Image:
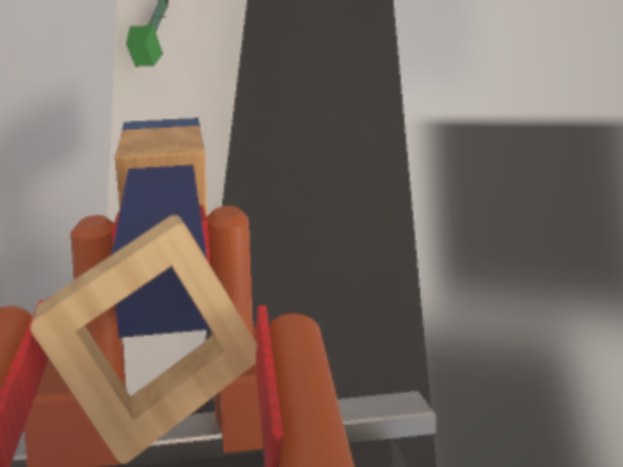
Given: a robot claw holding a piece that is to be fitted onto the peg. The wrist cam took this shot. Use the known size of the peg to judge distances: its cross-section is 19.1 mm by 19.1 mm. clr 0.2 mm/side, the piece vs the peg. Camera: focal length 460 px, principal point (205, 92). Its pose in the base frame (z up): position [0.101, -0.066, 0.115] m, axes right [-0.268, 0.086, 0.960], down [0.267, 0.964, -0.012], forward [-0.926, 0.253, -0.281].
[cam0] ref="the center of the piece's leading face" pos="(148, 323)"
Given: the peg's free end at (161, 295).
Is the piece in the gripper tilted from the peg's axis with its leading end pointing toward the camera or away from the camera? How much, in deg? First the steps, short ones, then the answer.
Leading end at (148, 323)
10 mm back along its center line: (155, 351)
If it were straight, that would be at (146, 366)
The difference has a component of 12.4 px toward the camera
At about 4.81 px/mm, that's 12.4 / 4.81 = 2.6 mm
Its tail end leans asin(2.6 / 10) = 15° that way, so its leading end points away from the camera
Final answer: Away, 15°
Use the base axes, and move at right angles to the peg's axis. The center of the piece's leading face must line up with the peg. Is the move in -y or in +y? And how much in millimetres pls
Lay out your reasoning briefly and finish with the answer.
Move right ≈ 2.4 mm, along [-0.35, 0.14, 0.93]
Move away from the camera ≈ -1.6 mm, along [0.05, 0.99, -0.13]
y: 2.4 × 0.14 + -1.6 × 0.99 = -1.2 mm
Final answer: -y, 1.2 mm
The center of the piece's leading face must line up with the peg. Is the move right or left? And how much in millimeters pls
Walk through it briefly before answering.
Leading end at (148, 323), peg at (161, 295)
Gap along the axis ≈ 6.1 mm
Pushed straight on, it lands at (149, 301)
Its miss has a component of 11.5 px left
Scale that way ≈ 4.88 px/mm
Offset = 11.5 / 4.88 = 2.4 mm
Final answer: Right, 2.4 mm
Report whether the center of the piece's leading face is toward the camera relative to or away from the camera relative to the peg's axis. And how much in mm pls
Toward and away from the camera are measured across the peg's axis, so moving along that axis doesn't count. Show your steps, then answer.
Leading end at (148, 323), peg at (161, 295)
Gap along the axis ≈ 6.1 mm
Pushed straight on, it lands at (149, 301)
Its miss has a component of 6.5 px away from the camera
Scale that way ≈ 4.18 px/mm
Offset = 6.5 / 4.18 = 1.6 mm
Final answer: Away, 1.6 mm
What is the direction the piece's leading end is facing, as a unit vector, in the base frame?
[-0.83, 0.24, -0.50]
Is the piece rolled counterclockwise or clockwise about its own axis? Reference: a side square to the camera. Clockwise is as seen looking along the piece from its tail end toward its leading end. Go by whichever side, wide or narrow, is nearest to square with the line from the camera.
Counterclockwise
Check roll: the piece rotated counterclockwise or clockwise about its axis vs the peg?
Counterclockwise
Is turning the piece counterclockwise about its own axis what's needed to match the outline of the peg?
No
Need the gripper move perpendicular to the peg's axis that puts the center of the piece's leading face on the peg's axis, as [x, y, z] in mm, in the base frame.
[-0.9, -1.2, 2.4]
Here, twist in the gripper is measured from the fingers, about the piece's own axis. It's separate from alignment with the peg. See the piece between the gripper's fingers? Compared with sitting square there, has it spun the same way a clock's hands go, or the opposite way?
It has spun the opposite way to a clock's hands, by 32°.
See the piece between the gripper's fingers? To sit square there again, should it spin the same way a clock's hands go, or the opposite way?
It should spin the same way as a clock's hands, by 32°.
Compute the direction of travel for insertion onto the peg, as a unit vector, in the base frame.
[-0.94, 0.00, -0.35]
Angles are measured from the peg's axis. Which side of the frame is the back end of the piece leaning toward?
Right
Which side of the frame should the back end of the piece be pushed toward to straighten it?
Left
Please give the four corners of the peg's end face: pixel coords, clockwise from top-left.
(110, 258), (206, 250), (209, 330), (118, 338)
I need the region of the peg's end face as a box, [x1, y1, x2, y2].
[110, 250, 209, 338]
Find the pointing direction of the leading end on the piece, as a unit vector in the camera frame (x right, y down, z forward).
[-0.23, 0.01, 0.97]
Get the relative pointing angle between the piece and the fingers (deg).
27°
